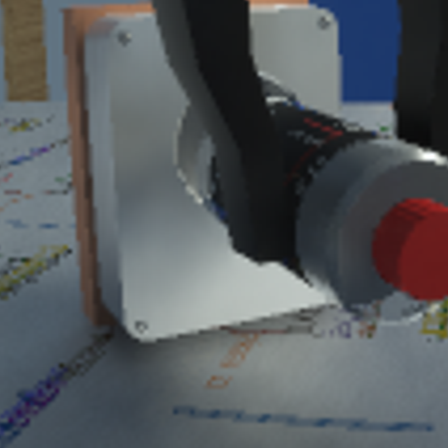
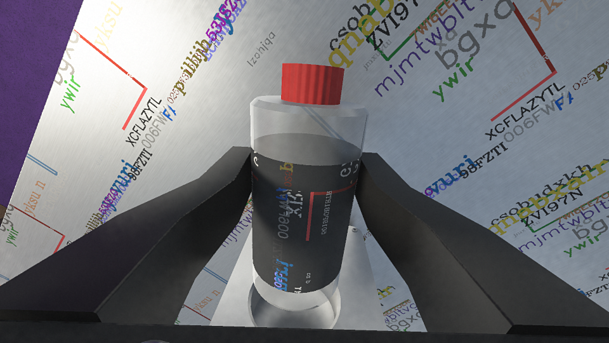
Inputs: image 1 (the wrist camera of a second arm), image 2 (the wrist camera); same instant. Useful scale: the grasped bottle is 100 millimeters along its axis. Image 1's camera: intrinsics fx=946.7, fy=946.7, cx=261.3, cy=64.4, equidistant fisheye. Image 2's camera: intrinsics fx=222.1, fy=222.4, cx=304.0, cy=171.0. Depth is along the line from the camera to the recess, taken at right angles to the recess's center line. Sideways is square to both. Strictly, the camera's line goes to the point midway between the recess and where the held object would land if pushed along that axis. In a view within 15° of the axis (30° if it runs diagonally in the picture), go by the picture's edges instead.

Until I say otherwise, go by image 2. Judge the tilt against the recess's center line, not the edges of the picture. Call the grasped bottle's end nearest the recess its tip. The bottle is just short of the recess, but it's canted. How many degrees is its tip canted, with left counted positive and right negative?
+2°

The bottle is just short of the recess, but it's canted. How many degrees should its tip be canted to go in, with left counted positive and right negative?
-2°

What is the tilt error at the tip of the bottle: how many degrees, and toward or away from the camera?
2° toward the camera

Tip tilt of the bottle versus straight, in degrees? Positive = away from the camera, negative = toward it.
-2°

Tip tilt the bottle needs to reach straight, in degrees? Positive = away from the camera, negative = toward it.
+2°

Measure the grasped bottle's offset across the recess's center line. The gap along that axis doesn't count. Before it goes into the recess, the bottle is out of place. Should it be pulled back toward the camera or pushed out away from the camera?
Pulled back

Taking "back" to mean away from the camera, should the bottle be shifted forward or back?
forward

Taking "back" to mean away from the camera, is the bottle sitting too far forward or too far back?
too far back
